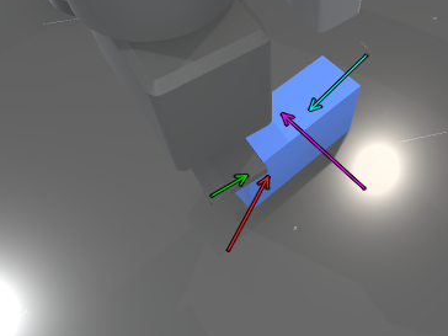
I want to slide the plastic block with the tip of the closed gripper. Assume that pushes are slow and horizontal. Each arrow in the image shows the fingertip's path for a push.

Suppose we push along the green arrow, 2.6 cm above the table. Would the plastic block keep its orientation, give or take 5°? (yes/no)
yes
